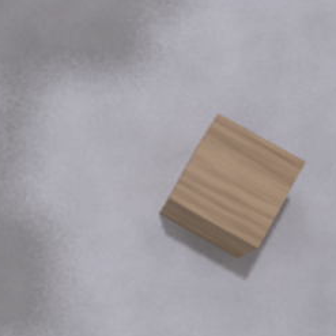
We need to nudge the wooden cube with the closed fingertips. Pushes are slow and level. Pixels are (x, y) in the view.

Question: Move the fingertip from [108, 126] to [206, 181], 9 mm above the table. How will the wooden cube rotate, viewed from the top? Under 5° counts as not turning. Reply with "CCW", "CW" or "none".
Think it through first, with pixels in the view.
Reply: In the view, it goes mostly right.
The center of mass is at [228, 189]. Projected to the push's height, it's at [224, 192].
The push's line passes through the center of mass.
Pushing right, through the center of mass, slides it with almost no turn.
Answer: none
